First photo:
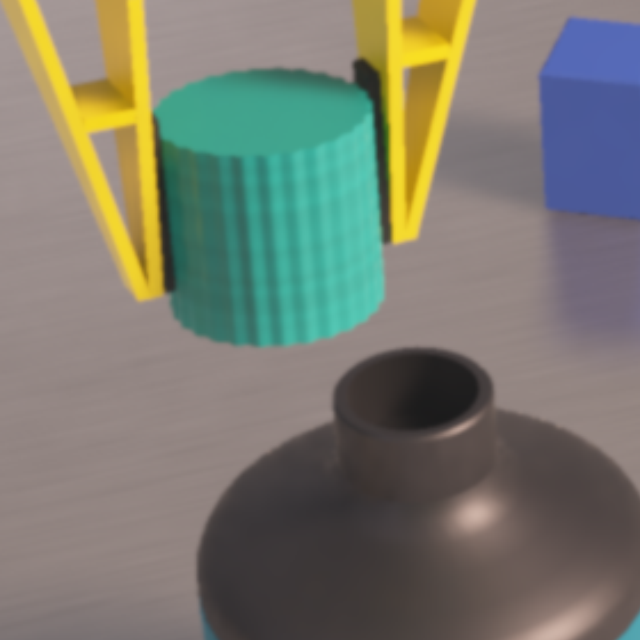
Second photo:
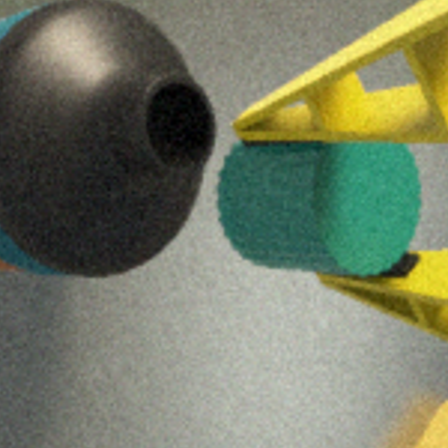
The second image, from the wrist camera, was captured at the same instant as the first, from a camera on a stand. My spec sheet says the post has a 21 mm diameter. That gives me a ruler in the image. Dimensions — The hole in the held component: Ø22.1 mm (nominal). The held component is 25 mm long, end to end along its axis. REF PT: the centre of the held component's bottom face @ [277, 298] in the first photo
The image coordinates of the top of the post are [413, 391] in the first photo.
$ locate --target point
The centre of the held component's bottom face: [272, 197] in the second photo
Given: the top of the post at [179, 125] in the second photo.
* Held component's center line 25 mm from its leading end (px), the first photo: [261, 113]
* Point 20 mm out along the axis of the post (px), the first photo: [402, 262]
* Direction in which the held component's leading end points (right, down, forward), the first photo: [0.02, 0.85, 0.52]
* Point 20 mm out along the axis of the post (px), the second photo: [253, 116]
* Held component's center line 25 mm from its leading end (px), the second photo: [368, 196]
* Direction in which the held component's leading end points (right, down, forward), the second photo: [-0.62, 0.02, 0.79]
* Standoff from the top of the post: 17.9 mm
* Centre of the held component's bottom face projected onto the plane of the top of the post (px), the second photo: [207, 199]
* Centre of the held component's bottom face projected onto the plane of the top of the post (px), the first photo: [290, 413]
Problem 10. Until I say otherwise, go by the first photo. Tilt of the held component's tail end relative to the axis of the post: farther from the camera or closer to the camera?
Farther
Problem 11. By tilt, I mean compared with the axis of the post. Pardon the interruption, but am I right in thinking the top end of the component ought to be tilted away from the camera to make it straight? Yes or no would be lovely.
No
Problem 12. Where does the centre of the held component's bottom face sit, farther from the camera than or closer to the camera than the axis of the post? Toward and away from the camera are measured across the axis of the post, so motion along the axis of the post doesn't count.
Closer
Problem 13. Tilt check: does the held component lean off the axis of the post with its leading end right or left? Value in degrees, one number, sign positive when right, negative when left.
-1
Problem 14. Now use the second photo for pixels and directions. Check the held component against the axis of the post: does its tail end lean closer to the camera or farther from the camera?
Closer
